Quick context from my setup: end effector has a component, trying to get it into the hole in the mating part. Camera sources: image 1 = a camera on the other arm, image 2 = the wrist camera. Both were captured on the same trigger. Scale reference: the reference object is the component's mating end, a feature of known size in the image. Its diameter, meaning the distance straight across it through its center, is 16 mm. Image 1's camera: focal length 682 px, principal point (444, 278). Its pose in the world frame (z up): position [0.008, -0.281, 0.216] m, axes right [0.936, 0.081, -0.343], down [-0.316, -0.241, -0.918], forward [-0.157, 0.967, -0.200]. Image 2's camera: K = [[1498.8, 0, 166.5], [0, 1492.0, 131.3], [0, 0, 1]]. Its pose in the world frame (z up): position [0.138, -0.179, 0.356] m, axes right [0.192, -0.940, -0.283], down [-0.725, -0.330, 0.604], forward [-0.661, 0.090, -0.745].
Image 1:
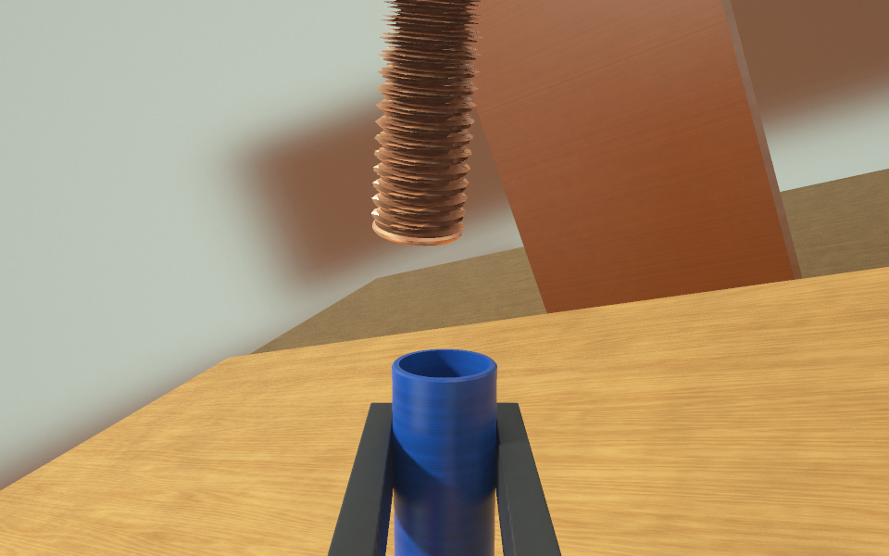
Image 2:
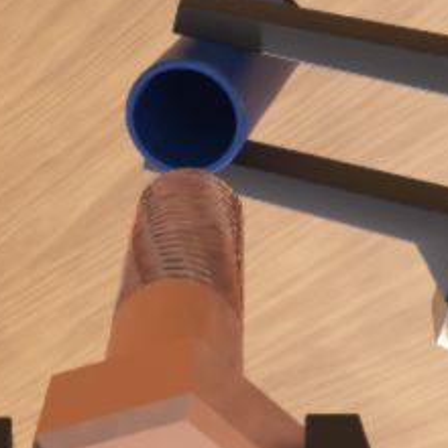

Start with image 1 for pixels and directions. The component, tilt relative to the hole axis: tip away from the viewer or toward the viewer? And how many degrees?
away, 12°

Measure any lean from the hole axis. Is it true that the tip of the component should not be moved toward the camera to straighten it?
No

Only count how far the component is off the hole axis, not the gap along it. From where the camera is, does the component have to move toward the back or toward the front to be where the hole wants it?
back

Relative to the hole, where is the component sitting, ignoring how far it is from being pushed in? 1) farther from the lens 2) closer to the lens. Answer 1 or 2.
2

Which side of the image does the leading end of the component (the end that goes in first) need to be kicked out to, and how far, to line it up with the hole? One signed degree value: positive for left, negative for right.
-4°

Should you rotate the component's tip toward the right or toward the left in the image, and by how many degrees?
Toward the right, 4°

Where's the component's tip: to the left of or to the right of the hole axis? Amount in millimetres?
left, 4.8 mm

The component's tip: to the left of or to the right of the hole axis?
left
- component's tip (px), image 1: (417, 231)
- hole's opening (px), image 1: (444, 363)
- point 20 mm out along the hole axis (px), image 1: (444, 258)
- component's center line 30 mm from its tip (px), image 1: (430, 46)
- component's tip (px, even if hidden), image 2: (188, 217)
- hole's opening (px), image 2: (184, 119)
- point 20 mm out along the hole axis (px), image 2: (150, 159)
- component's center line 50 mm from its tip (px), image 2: (174, 364)
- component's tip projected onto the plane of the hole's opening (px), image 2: (229, 160)
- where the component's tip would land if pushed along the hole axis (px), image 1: (418, 377)

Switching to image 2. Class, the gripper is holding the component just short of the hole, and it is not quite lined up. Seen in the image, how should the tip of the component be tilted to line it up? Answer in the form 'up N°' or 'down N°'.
up 2°
